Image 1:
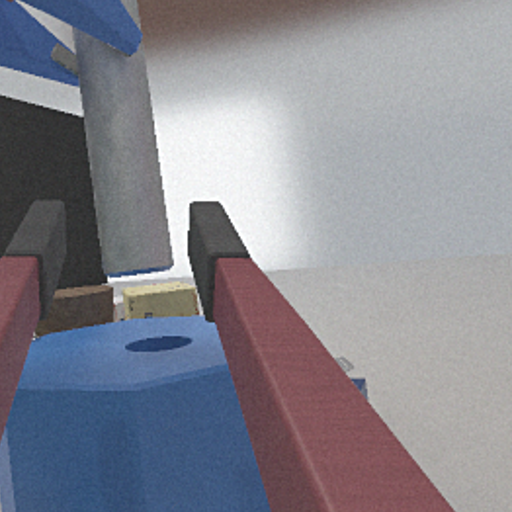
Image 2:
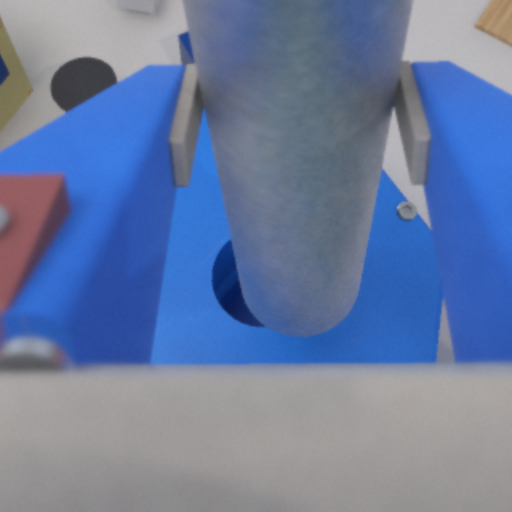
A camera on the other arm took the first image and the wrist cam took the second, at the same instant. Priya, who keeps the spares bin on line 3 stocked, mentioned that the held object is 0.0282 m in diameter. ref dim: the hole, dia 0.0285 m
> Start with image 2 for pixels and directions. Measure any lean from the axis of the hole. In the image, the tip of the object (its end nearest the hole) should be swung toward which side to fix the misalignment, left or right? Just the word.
left
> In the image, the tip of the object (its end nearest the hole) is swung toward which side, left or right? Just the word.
right
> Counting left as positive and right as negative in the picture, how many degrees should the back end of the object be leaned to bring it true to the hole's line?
-3.6°
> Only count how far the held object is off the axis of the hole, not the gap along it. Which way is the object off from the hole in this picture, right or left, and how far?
Right, 9.6 mm
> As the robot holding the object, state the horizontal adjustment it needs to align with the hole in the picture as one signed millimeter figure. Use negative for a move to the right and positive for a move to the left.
+9.6 mm
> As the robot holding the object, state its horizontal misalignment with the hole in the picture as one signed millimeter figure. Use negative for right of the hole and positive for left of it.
-9.6 mm
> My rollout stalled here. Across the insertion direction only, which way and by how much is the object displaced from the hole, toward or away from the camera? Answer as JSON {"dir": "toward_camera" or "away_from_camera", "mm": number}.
{"dir": "toward_camera", "mm": 9.8}
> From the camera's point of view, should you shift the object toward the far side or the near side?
The far side
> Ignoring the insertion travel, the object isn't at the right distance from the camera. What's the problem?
It's too close to the camera.
